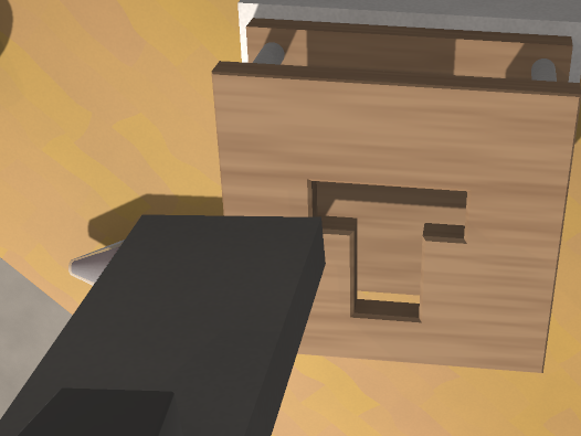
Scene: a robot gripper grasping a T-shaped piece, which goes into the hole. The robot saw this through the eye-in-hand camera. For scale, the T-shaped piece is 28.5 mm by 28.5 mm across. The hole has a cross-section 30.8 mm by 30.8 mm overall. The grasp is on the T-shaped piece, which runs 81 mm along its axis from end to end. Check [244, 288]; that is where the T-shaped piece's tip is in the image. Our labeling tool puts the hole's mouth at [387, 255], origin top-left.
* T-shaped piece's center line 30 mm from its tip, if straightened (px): [193, 405]
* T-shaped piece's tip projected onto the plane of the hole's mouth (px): [288, 188]
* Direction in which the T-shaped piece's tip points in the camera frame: [0.09, -0.54, 0.83]
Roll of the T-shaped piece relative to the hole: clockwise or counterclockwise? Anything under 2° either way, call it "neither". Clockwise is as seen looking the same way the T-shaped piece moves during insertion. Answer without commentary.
Counterclockwise
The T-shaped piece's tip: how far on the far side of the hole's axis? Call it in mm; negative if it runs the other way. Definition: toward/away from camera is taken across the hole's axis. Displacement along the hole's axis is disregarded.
-7.7
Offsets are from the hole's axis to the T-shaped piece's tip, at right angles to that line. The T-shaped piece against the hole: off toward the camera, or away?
toward the camera
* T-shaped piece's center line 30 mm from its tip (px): [193, 405]
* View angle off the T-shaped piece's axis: 36°
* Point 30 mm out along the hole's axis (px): [369, 340]
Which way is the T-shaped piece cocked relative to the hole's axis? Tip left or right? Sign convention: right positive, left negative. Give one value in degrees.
0
